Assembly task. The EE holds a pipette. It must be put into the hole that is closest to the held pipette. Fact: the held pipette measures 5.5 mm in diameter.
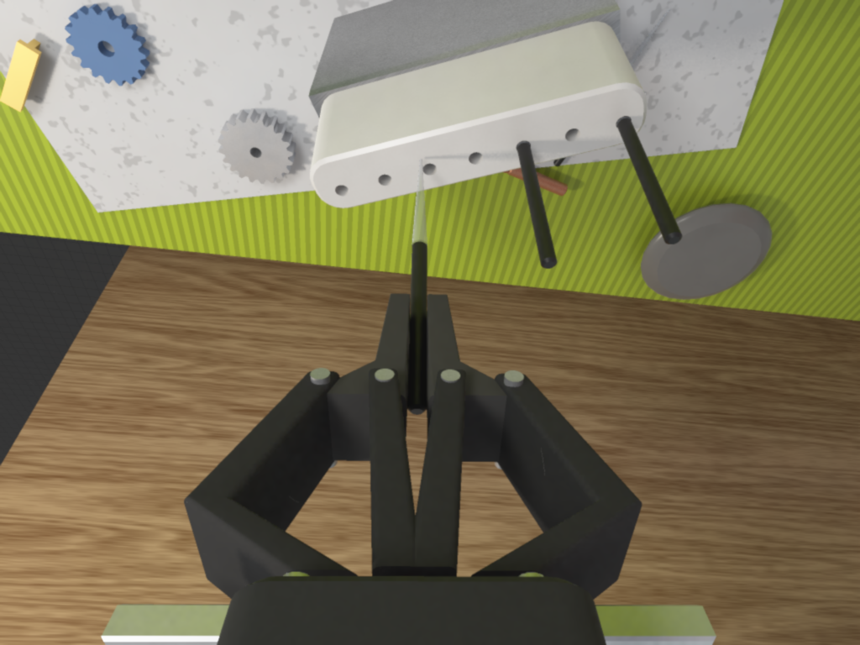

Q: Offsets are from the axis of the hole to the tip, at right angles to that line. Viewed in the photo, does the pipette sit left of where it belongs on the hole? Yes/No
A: Yes
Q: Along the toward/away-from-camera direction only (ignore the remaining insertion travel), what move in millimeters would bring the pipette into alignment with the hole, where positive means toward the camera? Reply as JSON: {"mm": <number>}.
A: {"mm": -5.9}
